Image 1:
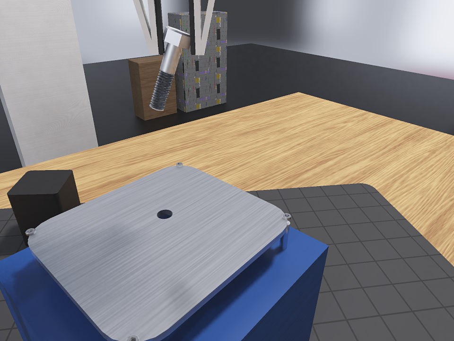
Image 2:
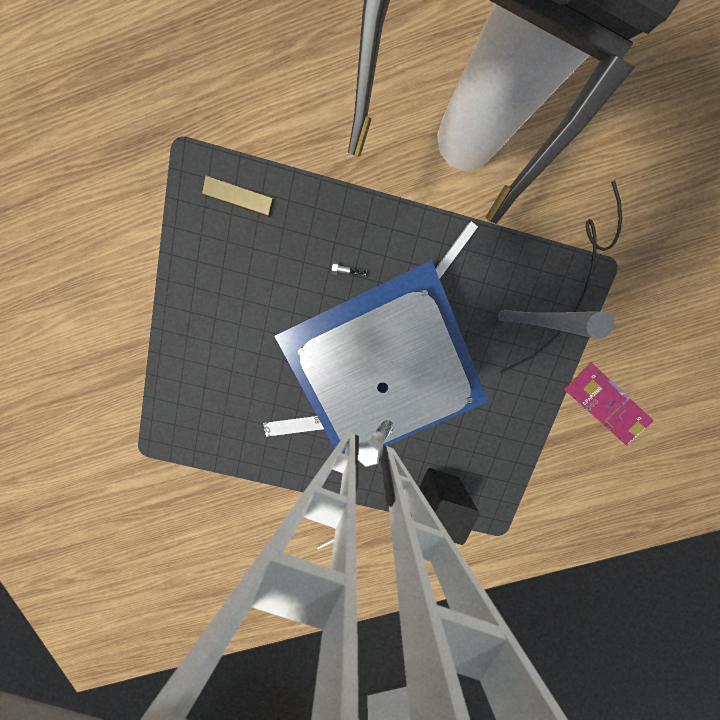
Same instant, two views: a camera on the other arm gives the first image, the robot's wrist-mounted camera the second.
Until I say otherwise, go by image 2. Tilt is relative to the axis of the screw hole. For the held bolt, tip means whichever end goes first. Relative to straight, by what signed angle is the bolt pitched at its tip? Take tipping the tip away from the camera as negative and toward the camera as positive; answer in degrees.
-8°

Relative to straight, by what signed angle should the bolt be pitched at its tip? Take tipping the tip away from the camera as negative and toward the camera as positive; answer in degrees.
+8°

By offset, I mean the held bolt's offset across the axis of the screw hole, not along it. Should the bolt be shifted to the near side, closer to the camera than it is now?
Yes

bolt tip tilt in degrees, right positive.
19

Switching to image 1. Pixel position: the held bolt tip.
(156, 108)

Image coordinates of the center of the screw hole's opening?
(164, 214)

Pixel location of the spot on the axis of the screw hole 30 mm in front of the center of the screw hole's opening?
(160, 171)

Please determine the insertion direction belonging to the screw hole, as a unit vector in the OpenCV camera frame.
[-0.01, 0.87, 0.49]

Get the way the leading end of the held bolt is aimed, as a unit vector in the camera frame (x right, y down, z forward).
[-0.35, 0.86, 0.37]

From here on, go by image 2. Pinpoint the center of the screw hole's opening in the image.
(382, 387)

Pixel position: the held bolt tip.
(387, 425)

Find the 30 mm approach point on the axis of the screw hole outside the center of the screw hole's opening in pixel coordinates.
(385, 399)

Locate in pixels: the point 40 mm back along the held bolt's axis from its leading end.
(366, 454)

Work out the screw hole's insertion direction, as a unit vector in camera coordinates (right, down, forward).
[0.00, -0.20, 0.98]

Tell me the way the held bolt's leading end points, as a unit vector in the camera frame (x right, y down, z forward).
[0.35, -0.14, 0.93]

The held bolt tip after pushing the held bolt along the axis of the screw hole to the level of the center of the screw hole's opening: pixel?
(380, 392)

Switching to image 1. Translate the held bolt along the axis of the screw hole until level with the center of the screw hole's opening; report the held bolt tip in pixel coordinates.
(165, 209)

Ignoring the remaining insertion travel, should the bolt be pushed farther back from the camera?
No.

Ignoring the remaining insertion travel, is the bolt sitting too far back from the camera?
Yes.
